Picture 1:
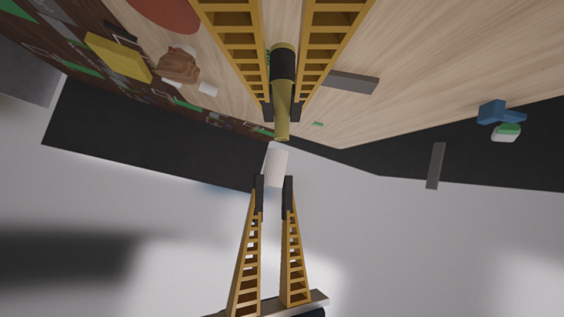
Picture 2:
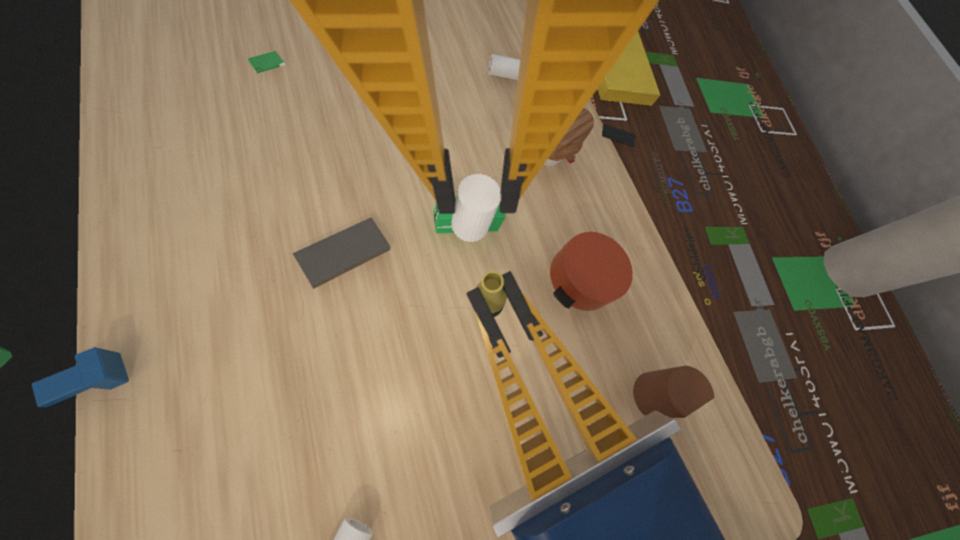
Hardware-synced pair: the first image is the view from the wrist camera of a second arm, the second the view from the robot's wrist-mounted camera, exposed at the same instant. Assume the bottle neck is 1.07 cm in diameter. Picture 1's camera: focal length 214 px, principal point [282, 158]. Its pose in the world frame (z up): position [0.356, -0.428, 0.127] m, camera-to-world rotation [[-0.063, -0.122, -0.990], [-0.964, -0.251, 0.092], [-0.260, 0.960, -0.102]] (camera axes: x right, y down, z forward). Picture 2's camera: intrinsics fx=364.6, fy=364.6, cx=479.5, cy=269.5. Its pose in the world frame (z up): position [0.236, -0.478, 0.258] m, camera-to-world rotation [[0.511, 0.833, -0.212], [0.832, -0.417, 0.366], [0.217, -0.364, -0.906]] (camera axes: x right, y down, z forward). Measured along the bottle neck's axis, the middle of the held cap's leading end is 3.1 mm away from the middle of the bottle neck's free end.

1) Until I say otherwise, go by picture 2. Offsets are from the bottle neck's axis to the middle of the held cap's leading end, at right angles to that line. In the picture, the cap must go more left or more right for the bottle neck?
More right
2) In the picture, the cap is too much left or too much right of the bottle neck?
Too much left
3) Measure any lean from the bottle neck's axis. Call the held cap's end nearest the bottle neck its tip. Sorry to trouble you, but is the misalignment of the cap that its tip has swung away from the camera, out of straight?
No
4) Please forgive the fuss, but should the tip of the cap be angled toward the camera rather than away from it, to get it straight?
No
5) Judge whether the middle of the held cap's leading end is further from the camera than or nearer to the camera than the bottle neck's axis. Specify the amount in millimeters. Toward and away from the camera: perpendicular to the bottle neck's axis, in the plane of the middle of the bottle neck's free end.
27.7 mm further
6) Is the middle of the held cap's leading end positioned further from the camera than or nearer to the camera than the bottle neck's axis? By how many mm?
27.7 mm further
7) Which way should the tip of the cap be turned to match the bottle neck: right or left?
Right
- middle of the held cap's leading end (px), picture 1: [278, 150]
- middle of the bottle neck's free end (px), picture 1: [281, 139]
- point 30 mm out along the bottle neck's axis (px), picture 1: [281, 181]
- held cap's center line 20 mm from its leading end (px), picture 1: [273, 173]
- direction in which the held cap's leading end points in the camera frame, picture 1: [0.18, -0.98, 0.13]
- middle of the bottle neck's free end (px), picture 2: [492, 281]
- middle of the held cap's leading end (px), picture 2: [470, 224]
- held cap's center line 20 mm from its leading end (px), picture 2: [476, 205]
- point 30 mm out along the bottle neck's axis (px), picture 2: [495, 265]
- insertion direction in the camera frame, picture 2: [0.00, 0.25, 0.97]
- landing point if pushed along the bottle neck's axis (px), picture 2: [470, 227]
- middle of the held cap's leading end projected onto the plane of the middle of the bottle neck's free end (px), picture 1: [278, 146]
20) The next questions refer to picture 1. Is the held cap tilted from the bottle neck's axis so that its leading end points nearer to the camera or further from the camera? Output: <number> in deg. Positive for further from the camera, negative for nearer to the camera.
0
